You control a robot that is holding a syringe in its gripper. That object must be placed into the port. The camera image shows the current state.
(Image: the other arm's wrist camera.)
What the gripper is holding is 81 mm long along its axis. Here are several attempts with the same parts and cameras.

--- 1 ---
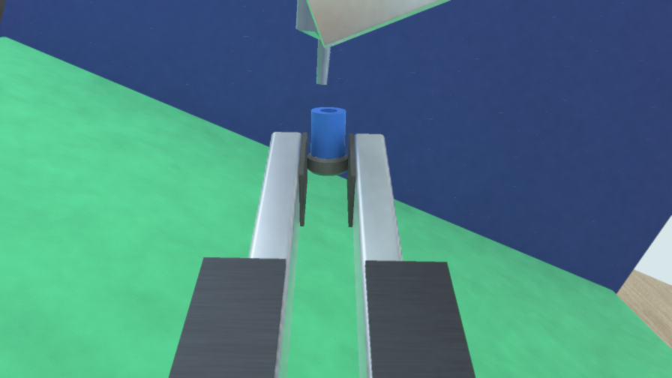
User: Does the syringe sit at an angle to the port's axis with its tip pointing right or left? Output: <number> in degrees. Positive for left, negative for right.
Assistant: 3
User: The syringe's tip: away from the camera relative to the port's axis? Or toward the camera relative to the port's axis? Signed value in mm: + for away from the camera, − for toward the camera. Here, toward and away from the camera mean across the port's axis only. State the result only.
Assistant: 1.7
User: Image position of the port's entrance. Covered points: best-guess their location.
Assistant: (328, 110)
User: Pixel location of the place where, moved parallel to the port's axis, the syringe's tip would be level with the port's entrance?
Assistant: (321, 109)
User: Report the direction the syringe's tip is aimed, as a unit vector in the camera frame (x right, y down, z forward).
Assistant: [-0.08, 0.94, 0.34]
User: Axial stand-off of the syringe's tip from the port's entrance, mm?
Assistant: 9.8 mm

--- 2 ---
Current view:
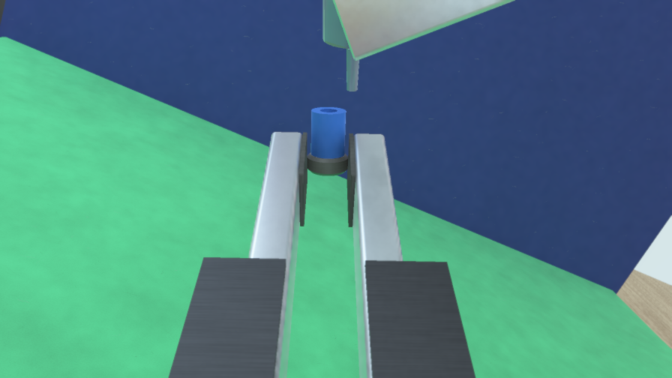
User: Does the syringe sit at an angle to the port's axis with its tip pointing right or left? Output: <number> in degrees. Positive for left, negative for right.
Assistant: -1
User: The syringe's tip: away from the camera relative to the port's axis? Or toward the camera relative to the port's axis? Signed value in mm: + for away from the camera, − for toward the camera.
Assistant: -0.1
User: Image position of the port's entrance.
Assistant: (328, 110)
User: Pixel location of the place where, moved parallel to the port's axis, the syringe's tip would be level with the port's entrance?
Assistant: (351, 111)
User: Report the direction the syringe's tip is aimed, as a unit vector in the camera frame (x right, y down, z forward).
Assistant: [0.00, 0.83, 0.56]
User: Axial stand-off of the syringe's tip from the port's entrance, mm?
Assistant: 8.2 mm

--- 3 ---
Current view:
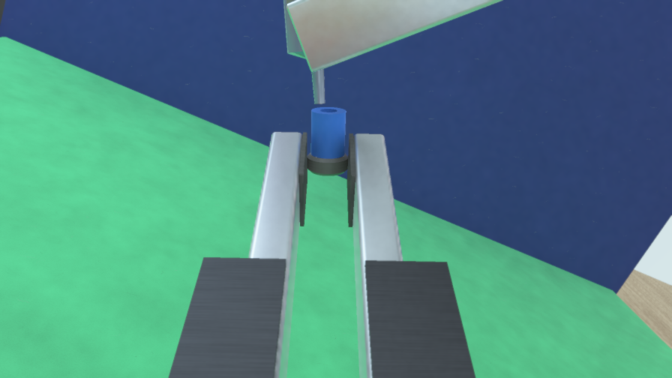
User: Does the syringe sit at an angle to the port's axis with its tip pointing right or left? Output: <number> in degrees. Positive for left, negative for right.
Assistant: -5
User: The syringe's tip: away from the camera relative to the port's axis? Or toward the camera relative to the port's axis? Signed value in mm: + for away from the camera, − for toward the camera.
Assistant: 0.4
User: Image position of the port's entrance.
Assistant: (328, 110)
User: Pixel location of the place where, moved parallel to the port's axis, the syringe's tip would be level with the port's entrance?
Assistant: (319, 110)
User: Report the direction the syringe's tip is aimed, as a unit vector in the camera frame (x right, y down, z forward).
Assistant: [0.06, 0.97, 0.22]
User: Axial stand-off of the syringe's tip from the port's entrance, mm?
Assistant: 2.5 mm

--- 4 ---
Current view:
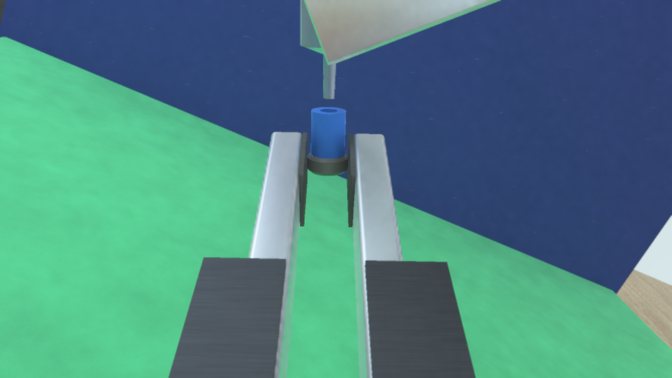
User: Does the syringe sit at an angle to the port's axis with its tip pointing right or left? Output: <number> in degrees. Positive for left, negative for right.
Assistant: 0
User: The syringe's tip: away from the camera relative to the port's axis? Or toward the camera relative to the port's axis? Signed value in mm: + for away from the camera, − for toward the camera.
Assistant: 0.0
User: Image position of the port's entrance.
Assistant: (328, 110)
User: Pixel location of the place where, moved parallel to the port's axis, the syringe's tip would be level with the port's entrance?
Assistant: (328, 110)
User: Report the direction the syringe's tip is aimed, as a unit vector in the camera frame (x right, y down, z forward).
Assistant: [-0.02, 0.94, 0.35]
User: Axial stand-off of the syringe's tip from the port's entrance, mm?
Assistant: 4.8 mm

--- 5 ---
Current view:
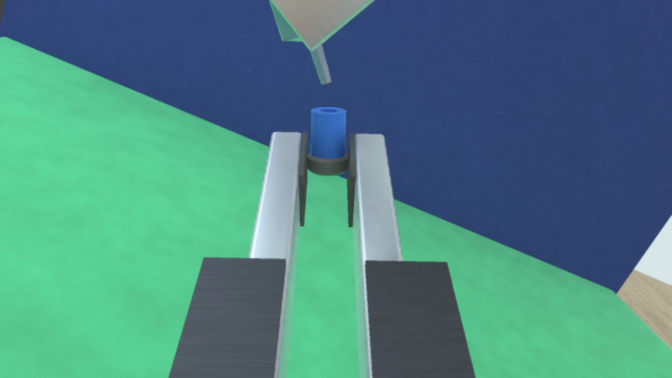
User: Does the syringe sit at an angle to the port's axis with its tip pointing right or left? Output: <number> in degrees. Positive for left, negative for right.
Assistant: -18
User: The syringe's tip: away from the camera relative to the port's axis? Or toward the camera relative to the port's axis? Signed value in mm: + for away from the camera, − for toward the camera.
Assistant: -2.0
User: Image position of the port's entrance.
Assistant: (328, 110)
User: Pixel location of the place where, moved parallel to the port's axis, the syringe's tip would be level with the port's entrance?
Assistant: (325, 111)
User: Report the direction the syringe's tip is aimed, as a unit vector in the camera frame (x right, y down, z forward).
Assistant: [0.29, 0.89, 0.36]
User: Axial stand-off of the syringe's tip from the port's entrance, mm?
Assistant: 10.7 mm
